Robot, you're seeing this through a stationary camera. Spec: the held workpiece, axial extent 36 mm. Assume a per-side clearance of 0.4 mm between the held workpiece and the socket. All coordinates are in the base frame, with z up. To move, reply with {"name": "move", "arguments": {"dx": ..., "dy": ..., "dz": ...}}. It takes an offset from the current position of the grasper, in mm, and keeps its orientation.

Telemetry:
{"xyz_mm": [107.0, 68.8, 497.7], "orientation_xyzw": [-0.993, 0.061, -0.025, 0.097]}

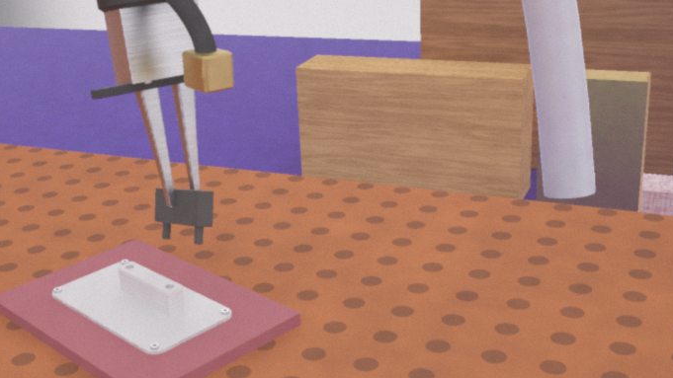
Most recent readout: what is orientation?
[-0.993, 0.061, -0.025, 0.097]
